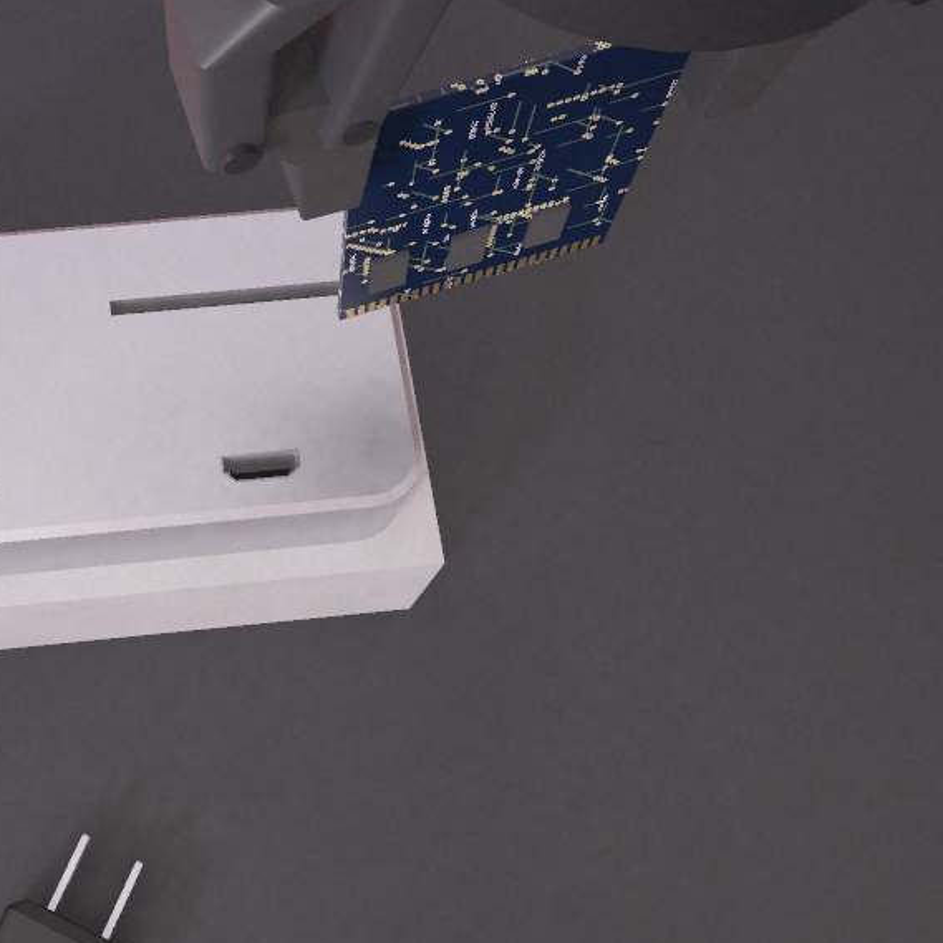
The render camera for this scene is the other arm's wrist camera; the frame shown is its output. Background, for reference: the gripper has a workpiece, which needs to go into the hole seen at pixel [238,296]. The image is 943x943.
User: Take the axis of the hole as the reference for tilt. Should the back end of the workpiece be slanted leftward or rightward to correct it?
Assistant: It should be slanted rightward.

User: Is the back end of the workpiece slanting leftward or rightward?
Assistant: It slants leftward.

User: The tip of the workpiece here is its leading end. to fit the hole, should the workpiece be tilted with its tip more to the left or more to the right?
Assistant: left

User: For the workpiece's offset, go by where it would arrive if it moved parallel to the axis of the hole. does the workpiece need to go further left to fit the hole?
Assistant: yes

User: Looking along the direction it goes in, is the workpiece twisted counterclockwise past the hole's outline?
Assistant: Yes.

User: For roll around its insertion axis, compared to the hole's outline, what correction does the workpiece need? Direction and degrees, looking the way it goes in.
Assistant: Clockwise 10°

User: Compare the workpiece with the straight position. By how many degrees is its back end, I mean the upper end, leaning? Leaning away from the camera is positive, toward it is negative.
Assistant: -2°

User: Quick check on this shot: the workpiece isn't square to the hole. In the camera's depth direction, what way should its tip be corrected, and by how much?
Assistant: Toward the camera, 2°

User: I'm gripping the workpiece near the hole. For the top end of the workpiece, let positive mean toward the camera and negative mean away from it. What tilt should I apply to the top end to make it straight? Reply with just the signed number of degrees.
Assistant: -2
